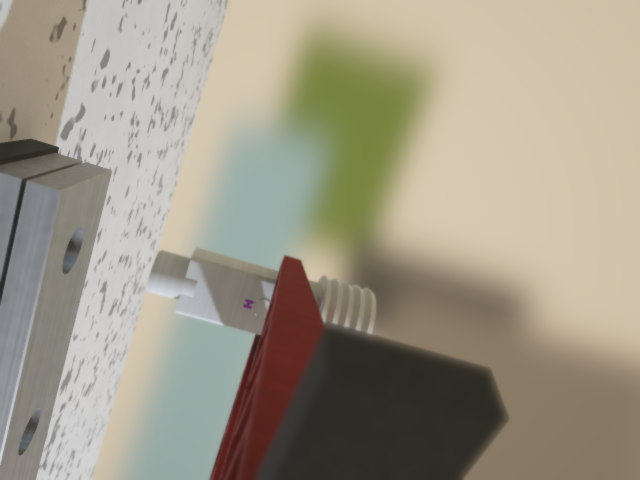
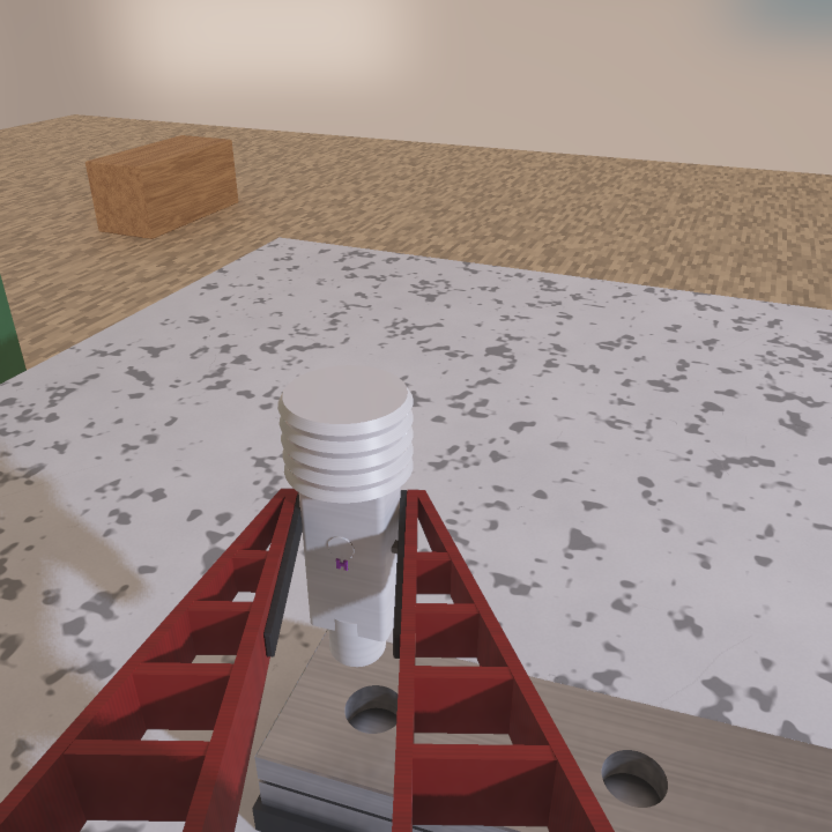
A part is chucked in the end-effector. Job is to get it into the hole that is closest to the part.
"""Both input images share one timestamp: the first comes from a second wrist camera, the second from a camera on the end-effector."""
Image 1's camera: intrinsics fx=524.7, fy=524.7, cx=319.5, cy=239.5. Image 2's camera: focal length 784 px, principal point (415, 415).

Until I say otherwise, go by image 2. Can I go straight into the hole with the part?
No. Move the part 2.7 mm to the right and 2.0 mm away from the viewer. Then slide it straight in.
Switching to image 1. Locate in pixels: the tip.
(153, 270)
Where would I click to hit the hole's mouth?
(73, 250)
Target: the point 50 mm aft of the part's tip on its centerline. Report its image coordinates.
(345, 323)
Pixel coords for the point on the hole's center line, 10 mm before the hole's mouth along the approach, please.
(114, 261)
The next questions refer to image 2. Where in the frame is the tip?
(357, 646)
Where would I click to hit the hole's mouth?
(374, 708)
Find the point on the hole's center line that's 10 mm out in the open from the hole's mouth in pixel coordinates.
(373, 674)
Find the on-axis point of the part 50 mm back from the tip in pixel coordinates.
(346, 418)
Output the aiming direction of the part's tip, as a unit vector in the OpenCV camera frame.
[0.00, 0.87, 0.49]
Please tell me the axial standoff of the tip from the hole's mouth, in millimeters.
19.9 mm
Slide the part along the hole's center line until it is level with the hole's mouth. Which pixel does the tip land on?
(361, 717)
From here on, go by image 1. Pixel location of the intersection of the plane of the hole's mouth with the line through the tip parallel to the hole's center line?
(70, 246)
